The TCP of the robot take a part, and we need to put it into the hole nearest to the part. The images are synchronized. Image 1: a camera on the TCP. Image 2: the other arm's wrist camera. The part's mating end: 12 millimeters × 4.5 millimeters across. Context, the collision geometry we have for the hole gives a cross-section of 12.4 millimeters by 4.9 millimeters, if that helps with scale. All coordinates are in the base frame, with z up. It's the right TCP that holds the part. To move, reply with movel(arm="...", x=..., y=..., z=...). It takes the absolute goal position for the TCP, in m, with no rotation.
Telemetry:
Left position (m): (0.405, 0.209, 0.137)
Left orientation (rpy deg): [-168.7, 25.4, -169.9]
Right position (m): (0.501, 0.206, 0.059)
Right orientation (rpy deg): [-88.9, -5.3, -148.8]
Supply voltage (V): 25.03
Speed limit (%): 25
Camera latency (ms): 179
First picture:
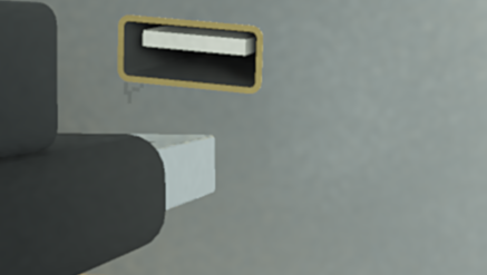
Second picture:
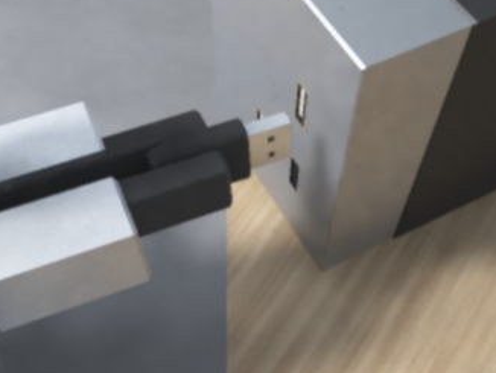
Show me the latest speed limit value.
25%

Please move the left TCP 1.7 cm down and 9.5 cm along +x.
movel(arm="left", x=0.500, y=0.209, z=0.120)
